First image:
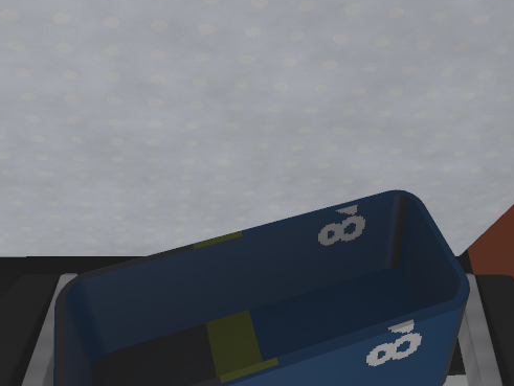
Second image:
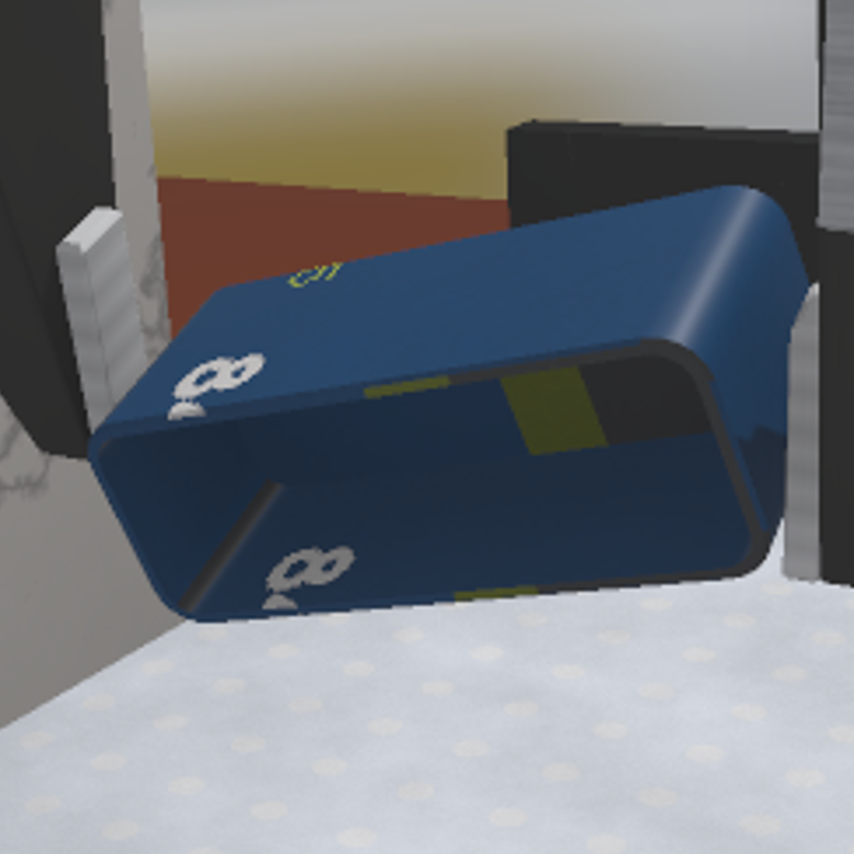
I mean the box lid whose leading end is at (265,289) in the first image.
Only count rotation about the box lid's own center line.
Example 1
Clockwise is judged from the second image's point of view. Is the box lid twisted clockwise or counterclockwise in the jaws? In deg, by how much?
18 deg counterclockwise
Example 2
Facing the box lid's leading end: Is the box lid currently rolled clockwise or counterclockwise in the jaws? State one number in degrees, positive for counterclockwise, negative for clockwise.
+18
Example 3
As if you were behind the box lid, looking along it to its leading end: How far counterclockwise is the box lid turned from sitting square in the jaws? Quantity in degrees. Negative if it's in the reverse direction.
-18
